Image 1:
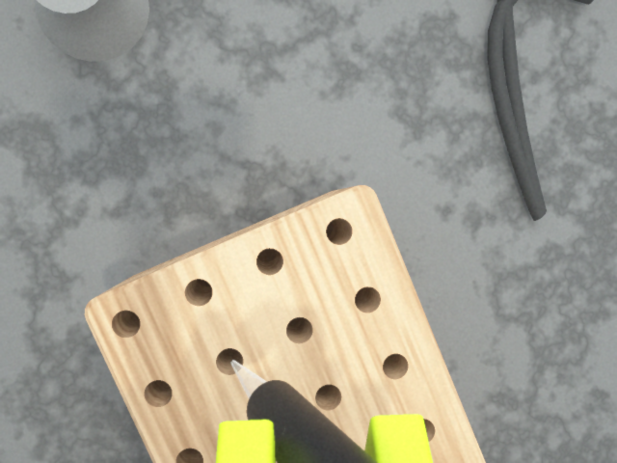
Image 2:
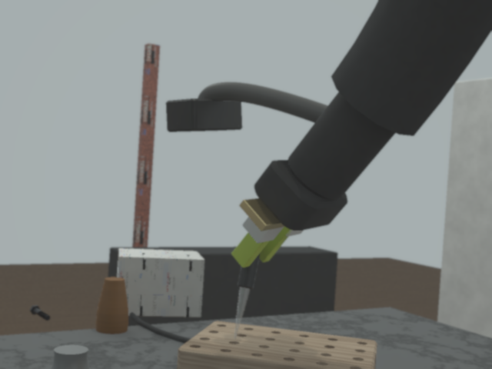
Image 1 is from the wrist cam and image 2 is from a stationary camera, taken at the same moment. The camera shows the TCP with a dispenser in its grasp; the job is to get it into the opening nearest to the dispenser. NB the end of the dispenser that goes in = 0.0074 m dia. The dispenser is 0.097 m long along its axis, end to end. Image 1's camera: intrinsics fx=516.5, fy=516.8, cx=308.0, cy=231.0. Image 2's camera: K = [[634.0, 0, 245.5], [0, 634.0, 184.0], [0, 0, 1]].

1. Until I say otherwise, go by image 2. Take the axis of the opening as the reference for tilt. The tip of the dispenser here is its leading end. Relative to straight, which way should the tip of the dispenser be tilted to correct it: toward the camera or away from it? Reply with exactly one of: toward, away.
away

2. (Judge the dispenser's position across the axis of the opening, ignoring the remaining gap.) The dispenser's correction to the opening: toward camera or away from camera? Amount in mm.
Toward camera, 1.1 mm.

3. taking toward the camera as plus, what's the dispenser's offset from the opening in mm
-1.1 mm

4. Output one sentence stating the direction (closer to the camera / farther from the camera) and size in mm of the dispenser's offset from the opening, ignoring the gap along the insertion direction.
The dispenser is 1.1 mm farther from the camera.

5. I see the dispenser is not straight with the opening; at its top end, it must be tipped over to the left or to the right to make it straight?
It must be tipped to the left.

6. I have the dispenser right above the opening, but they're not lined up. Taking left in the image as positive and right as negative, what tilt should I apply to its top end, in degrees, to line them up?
7.9°

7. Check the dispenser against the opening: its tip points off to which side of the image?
Left
